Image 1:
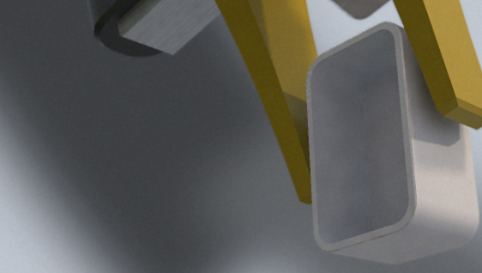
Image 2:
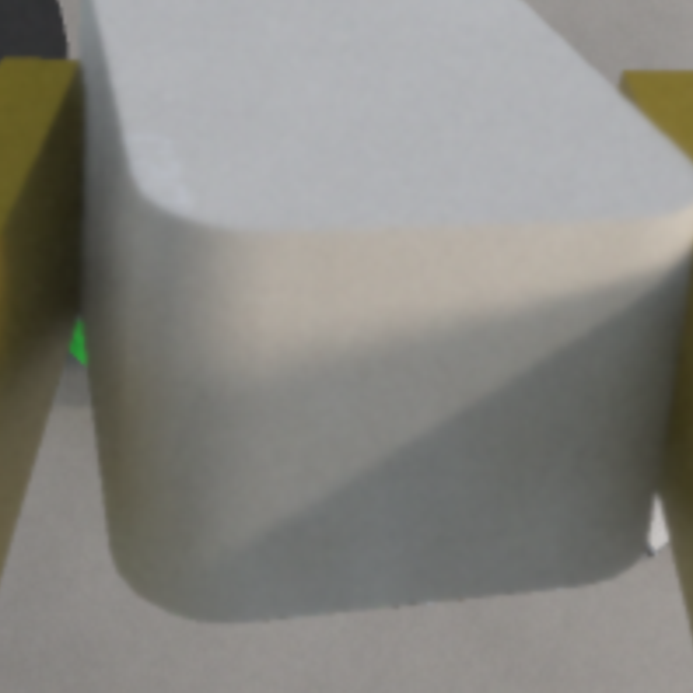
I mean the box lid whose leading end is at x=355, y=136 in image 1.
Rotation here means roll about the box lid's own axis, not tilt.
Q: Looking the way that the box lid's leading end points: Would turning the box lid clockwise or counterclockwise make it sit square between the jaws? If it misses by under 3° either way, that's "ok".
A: clockwise
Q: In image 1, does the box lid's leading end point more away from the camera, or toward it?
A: toward
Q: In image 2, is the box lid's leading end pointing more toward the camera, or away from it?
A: away
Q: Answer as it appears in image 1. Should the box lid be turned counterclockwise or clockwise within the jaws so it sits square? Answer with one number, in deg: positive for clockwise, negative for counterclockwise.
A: -14
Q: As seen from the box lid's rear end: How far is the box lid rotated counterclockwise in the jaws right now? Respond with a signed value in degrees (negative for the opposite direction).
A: 14
